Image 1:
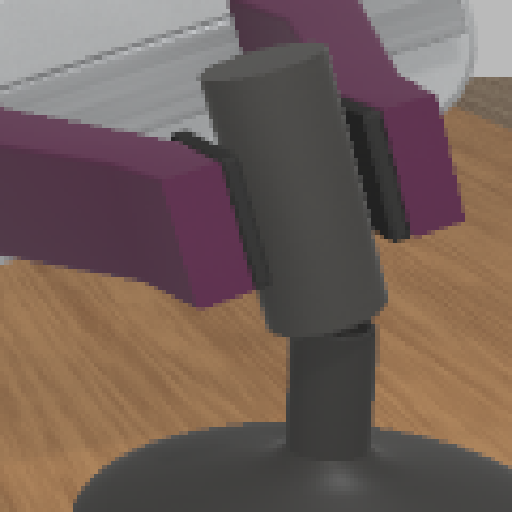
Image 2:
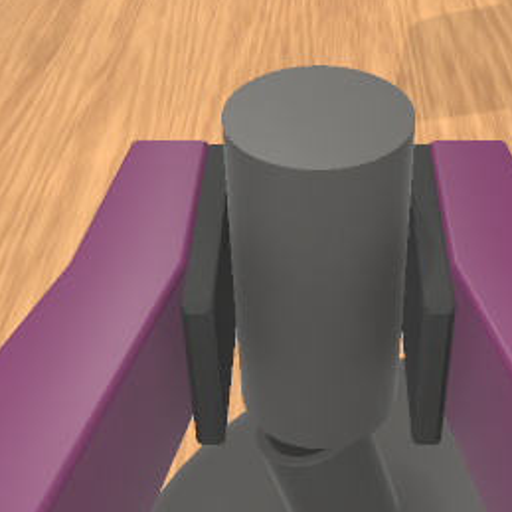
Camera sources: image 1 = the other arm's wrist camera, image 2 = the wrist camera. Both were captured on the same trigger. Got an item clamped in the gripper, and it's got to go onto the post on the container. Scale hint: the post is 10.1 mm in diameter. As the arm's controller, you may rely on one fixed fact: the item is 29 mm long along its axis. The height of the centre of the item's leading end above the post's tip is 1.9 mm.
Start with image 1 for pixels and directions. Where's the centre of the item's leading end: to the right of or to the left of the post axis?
left
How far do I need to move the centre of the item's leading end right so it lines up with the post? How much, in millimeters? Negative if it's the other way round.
0.8
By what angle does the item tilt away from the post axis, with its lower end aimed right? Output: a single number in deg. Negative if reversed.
15
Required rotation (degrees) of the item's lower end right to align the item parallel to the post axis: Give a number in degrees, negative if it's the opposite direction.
-15
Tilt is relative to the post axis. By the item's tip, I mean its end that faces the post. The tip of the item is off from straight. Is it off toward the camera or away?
away
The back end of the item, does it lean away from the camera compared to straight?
No
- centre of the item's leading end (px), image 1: (327, 313)
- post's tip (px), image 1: (334, 324)
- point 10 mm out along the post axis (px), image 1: (337, 238)
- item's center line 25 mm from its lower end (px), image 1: (272, 98)
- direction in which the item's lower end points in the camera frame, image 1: [0.30, 0.86, 0.40]
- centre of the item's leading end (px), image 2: (319, 386)
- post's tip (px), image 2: (308, 419)
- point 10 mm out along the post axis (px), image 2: (275, 340)
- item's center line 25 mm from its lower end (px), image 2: (318, 161)
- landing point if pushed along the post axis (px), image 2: (324, 401)
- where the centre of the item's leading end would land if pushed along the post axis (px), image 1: (326, 330)
